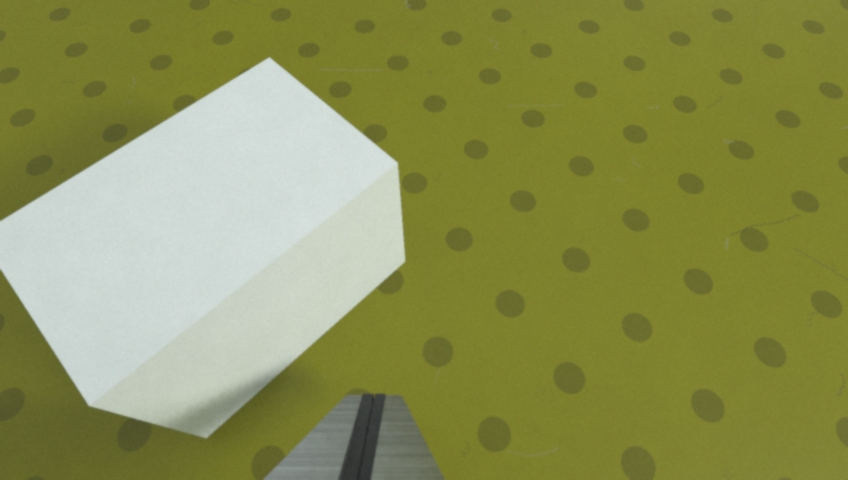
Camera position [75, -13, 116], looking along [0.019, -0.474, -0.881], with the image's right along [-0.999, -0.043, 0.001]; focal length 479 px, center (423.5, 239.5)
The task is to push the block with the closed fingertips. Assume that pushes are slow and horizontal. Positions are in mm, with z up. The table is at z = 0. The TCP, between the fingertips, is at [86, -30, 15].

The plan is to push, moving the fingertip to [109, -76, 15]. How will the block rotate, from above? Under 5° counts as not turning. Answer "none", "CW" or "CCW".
CCW

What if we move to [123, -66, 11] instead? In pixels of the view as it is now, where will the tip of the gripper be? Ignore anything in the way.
[239, 246]
